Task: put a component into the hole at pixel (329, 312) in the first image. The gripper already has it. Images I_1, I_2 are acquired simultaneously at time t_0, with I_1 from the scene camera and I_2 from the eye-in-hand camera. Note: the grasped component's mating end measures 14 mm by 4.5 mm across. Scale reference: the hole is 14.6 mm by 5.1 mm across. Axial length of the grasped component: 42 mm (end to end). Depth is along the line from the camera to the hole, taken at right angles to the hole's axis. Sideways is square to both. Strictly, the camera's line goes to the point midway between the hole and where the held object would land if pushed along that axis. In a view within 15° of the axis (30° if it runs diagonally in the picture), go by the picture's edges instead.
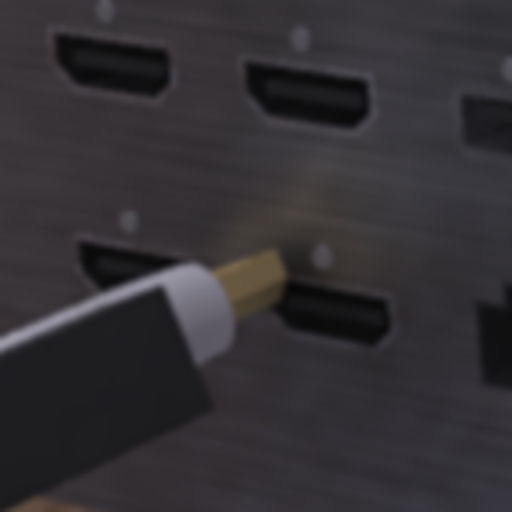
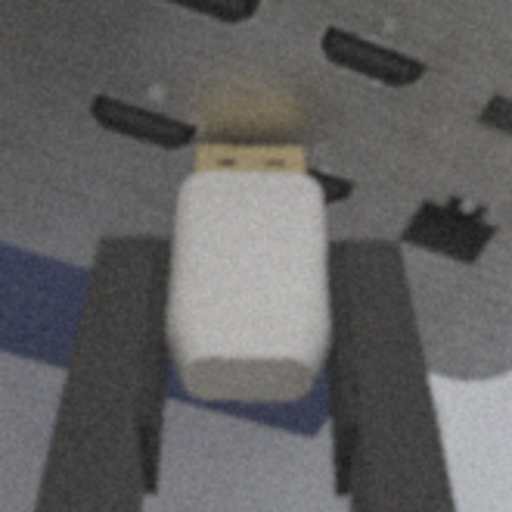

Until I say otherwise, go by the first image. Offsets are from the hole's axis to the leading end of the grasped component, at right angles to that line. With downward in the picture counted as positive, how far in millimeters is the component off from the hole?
-5.6 mm
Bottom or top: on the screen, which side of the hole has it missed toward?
top
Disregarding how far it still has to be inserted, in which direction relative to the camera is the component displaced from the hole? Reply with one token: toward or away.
away
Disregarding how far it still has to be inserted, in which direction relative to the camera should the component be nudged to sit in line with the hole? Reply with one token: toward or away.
toward
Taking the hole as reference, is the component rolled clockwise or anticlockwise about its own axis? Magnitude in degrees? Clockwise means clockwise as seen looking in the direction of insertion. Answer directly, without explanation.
Anticlockwise, 23°
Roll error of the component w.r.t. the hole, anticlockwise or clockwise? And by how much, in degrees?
Anticlockwise, 23°
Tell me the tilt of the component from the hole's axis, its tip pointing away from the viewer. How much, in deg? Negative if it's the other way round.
-2
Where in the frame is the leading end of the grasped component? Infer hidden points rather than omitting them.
[237, 288]
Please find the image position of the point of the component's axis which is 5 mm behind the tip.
[199, 306]
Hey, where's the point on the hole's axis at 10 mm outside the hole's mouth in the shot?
[256, 349]
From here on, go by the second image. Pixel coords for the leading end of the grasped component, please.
[250, 159]
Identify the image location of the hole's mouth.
[302, 180]
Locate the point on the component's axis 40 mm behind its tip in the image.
[247, 368]
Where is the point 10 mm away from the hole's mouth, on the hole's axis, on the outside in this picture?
[307, 224]
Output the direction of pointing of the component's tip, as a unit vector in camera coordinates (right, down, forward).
[0.00, -0.66, 0.75]
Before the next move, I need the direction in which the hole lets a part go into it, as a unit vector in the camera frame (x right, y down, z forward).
[-0.04, -0.67, 0.74]
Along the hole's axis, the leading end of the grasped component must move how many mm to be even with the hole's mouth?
2.4 mm
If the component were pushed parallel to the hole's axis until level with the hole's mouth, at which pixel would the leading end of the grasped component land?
[250, 149]
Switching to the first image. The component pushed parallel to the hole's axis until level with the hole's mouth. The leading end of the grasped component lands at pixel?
[254, 280]
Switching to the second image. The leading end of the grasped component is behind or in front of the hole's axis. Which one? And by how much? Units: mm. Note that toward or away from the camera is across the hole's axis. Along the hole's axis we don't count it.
In front, 5.7 mm
